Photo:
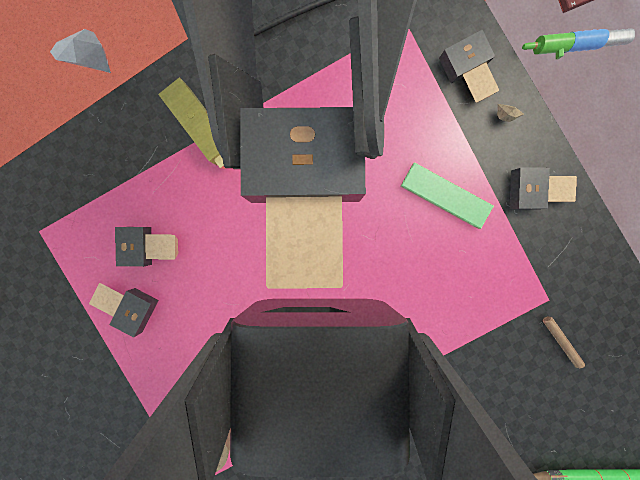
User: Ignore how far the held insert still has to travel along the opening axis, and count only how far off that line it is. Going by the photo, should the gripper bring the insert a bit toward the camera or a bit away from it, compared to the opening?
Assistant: A bit away from the camera, 4 mm.
